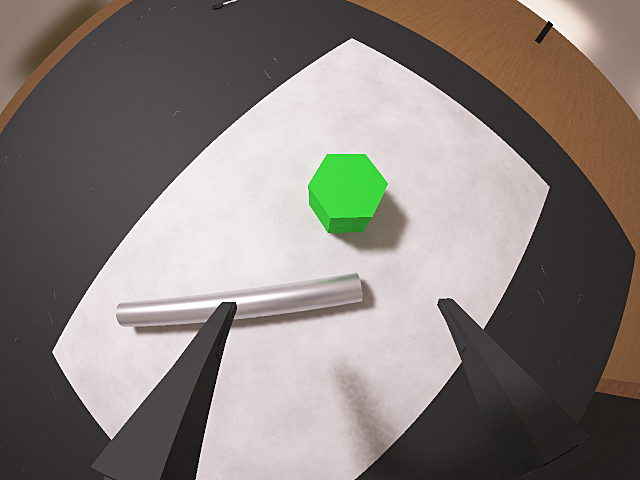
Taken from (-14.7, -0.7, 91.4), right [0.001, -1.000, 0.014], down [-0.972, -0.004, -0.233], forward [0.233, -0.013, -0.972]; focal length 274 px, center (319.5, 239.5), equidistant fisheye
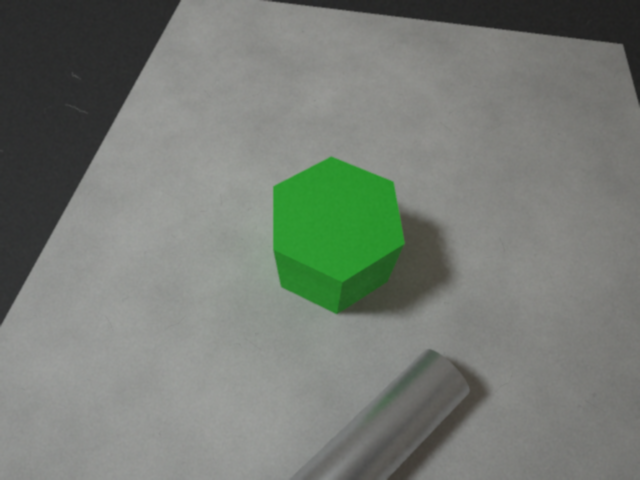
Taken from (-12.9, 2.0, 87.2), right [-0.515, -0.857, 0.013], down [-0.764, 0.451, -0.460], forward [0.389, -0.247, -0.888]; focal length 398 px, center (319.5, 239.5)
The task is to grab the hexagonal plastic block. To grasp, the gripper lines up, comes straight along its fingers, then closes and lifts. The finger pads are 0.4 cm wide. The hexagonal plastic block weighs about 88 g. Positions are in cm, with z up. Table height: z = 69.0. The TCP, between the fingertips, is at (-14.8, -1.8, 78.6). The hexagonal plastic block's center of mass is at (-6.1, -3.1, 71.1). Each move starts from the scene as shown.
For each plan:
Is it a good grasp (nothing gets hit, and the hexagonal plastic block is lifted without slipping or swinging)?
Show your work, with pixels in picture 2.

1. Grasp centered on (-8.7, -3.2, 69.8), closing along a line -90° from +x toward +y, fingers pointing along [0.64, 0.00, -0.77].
Open fingertips: (271, 347) and (447, 243)
Their height above the table: 0.8 cm
Way in: clear.
The fingers overlap it by 0.3 cm from their tips.
They meet a corner or a slope.
That's too steep for friction to hold.
Answer: No.

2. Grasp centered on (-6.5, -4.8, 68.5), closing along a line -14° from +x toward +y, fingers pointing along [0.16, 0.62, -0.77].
Open fingertips: (335, 178) and (398, 343)
Their height above the table: -0.5 cm
Way in: a finger hits the table at (413, 338).
Answer: No.
